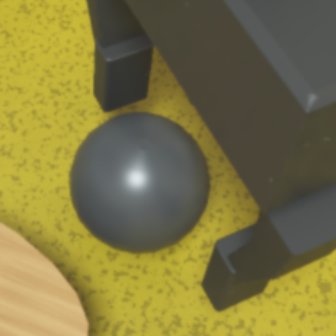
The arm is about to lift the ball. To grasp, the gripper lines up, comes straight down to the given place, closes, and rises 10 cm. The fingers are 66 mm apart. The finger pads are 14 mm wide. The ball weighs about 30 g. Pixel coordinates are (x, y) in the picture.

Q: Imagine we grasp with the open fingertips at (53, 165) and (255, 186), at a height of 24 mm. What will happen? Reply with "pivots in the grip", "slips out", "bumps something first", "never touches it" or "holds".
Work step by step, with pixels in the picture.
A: Way in: clear.
The fingers overlap it by 22 mm from their tips.
Width at the pads: 45 mm
Once gripped, the pads press on it about 10° from head-on.
Weight: about 30 g
Center of mass: (139, 182), 2 mm horizontally from the middle of where it's gripped
The pads can hold that.
Answer: holds
